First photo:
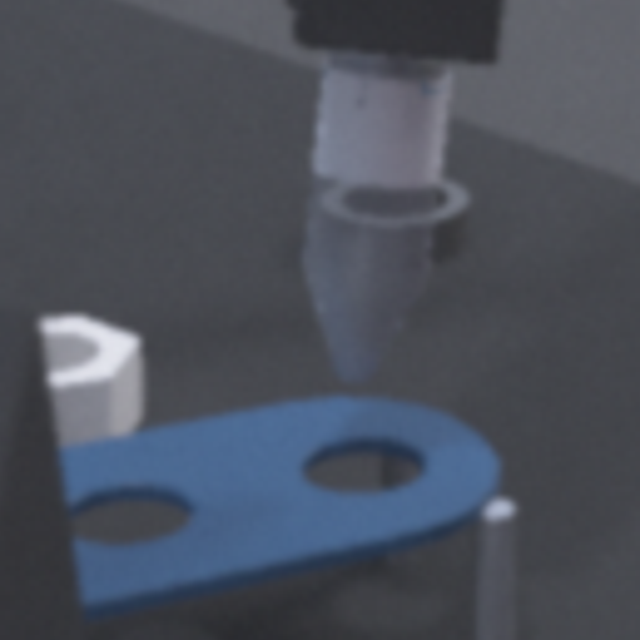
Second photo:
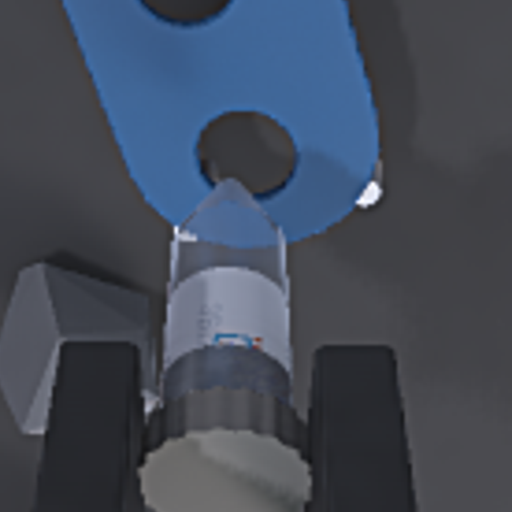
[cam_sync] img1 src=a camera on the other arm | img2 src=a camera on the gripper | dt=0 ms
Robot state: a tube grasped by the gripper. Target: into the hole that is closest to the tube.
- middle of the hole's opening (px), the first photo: [363, 463]
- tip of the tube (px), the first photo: [353, 377]
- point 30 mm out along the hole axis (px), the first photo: [360, 251]
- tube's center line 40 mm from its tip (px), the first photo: [387, 77]
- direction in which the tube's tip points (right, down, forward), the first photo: [-0.12, 0.98, 0.15]
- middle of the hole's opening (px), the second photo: [245, 157]
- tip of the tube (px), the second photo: [229, 189]
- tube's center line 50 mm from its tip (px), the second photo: [225, 445]
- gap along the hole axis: 13 mm
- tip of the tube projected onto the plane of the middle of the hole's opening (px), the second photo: [239, 150]
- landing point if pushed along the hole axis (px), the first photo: [355, 467]
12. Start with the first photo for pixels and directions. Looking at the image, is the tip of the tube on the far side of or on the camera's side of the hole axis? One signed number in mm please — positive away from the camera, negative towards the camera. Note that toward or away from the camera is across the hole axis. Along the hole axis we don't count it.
-1
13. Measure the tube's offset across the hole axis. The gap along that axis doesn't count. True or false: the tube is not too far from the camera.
True
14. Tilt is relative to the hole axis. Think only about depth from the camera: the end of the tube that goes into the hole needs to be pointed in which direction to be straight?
Away from the camera
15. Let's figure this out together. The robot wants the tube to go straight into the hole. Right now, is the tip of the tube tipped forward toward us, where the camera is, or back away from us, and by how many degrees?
Forward toward us, 6.8 degrees.
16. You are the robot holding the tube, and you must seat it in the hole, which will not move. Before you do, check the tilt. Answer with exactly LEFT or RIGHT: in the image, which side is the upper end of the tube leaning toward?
RIGHT
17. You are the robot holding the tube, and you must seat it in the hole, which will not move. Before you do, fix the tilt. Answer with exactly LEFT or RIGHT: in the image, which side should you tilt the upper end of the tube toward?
LEFT
